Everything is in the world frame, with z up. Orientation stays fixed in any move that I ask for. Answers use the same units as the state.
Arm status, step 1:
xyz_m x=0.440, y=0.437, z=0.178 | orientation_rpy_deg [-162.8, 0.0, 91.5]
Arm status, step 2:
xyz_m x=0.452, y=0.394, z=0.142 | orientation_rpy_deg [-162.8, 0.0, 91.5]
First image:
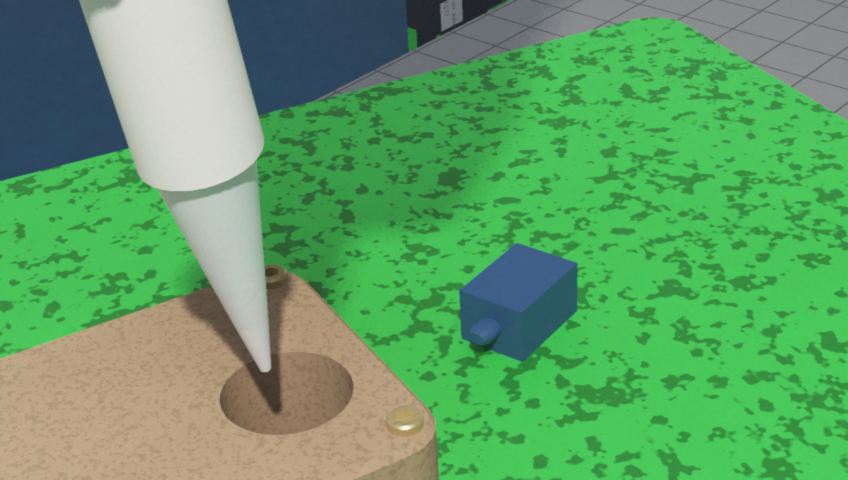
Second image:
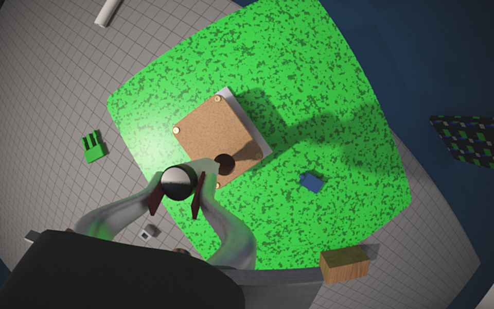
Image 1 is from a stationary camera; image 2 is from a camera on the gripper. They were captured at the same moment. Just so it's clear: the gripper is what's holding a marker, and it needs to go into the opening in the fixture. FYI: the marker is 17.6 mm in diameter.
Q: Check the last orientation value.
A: [-162.8, 0.0, 91.5]
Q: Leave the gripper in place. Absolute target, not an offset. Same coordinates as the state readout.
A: x=0.452, y=0.394, z=0.142
